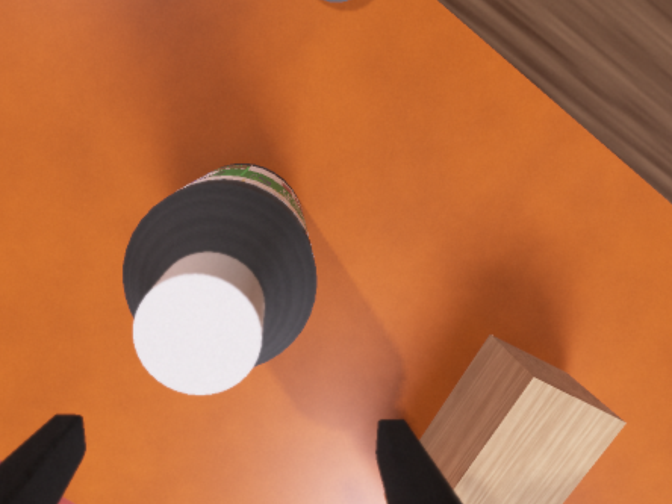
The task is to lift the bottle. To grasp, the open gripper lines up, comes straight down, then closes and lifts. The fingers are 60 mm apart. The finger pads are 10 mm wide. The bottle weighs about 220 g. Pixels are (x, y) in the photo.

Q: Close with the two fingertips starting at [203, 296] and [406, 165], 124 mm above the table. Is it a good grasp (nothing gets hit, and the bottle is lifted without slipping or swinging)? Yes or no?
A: No
